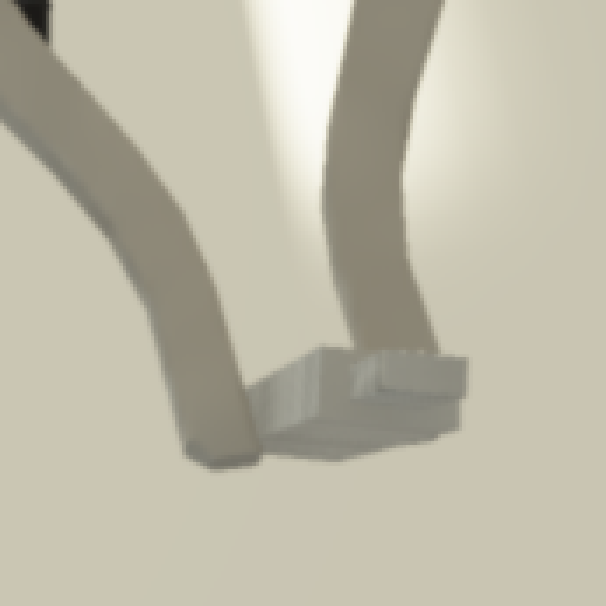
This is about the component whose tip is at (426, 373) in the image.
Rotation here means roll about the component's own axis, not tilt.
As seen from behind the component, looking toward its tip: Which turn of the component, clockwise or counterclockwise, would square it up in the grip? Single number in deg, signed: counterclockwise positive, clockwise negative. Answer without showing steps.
-14.9

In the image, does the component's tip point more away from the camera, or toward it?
toward

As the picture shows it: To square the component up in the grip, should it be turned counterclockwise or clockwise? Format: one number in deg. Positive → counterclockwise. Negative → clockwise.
14.9
